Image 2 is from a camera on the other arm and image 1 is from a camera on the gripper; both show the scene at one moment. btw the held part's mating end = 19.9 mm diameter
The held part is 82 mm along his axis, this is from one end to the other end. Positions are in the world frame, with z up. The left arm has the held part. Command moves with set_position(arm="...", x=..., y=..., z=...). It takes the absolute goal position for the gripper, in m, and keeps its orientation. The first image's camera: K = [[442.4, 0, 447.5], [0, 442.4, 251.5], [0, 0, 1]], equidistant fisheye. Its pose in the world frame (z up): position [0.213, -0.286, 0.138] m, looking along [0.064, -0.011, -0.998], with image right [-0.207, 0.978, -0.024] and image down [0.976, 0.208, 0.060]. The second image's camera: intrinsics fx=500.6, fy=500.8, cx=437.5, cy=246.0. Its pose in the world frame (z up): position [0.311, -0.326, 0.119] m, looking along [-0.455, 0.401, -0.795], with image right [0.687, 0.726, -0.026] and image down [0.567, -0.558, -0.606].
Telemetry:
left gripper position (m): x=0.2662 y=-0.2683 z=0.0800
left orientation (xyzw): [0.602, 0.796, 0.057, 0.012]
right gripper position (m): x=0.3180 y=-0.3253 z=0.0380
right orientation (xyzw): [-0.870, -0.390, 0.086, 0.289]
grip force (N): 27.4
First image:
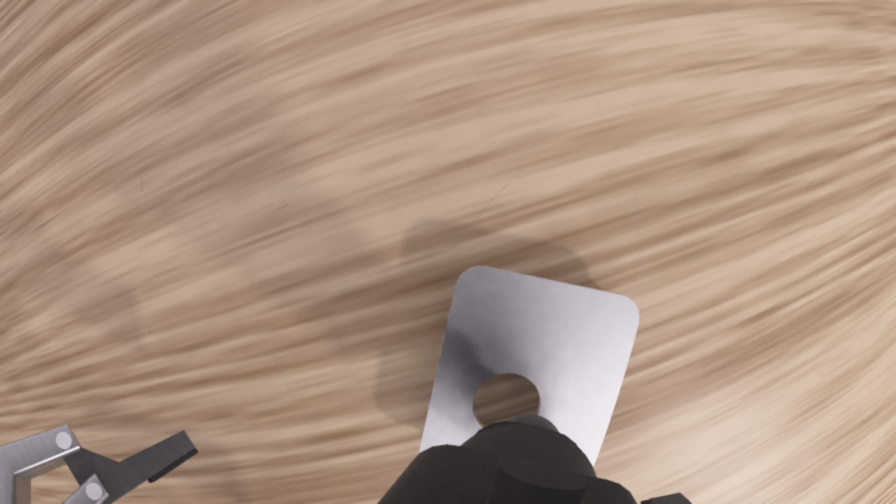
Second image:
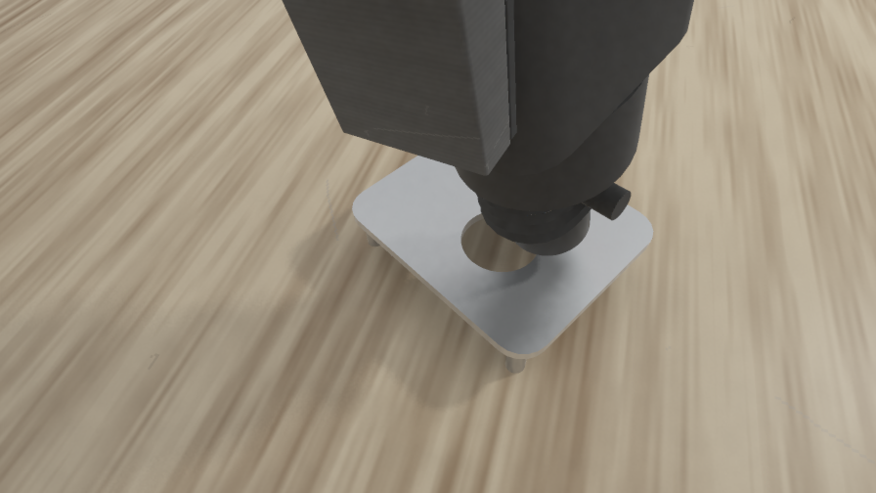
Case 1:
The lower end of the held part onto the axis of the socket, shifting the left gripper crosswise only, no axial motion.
set_position(arm="left", x=0.2579, y=-0.2760, z=0.0800)
